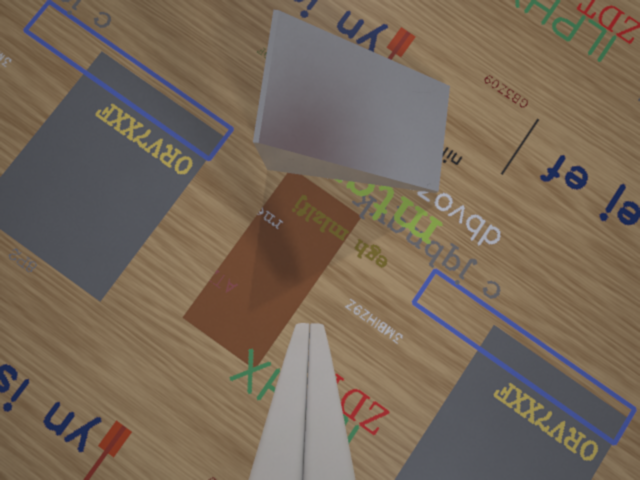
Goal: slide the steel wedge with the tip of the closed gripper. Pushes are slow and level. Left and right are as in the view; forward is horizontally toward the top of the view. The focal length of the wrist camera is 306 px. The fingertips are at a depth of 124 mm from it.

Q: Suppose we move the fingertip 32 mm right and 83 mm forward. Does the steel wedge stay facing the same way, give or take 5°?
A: No

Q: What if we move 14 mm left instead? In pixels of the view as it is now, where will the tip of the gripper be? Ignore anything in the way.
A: (274, 329)

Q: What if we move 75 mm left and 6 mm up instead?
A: (114, 333)

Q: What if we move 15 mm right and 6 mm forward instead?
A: (346, 314)

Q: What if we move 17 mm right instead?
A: (352, 329)

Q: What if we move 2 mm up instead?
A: (309, 330)

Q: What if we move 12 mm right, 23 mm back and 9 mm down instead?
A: (338, 379)

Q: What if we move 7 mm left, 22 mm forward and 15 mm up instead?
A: (289, 275)
